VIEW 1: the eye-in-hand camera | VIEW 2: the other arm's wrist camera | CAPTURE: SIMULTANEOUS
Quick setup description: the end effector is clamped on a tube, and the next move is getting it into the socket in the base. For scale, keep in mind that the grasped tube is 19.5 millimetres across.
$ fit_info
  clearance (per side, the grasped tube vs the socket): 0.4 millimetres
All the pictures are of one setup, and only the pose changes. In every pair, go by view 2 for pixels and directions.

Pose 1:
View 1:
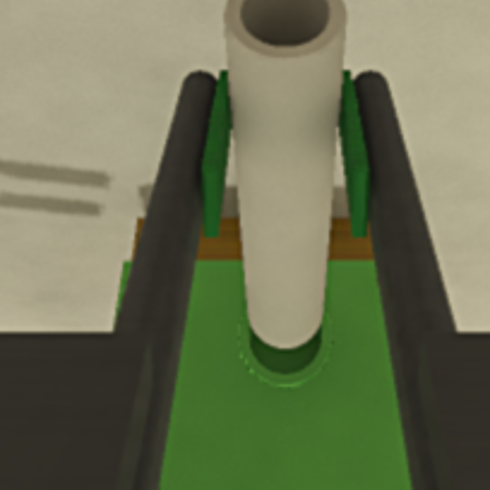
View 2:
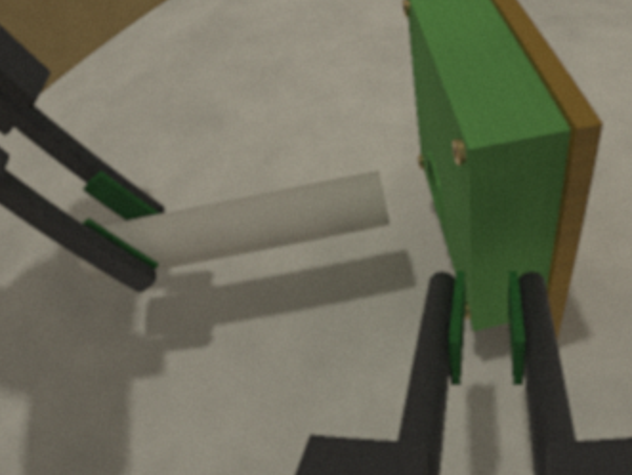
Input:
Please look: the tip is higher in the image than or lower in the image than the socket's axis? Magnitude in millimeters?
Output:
0 mm

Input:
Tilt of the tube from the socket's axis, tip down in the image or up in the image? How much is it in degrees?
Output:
0 deg

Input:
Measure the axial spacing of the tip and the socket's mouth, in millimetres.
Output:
18 mm

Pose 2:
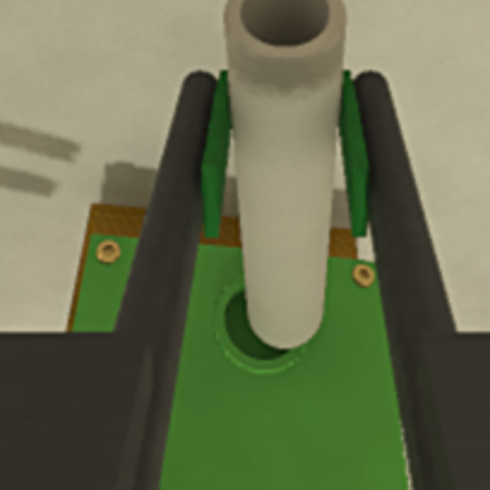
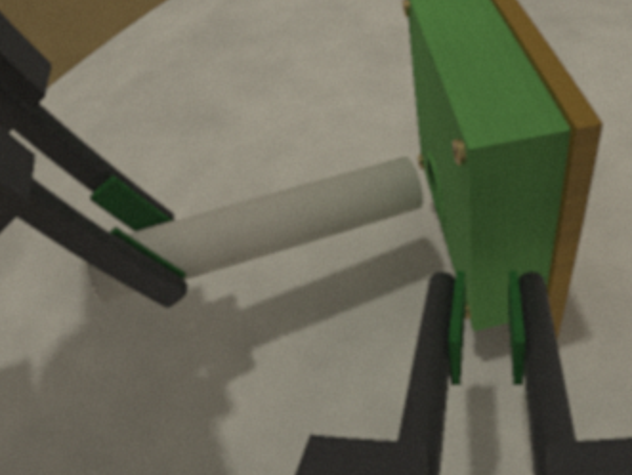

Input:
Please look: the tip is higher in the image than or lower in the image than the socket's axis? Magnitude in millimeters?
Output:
higher, 3 mm

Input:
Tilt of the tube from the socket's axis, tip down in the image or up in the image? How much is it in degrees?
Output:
up, 5 deg

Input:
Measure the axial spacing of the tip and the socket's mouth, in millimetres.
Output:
7 mm
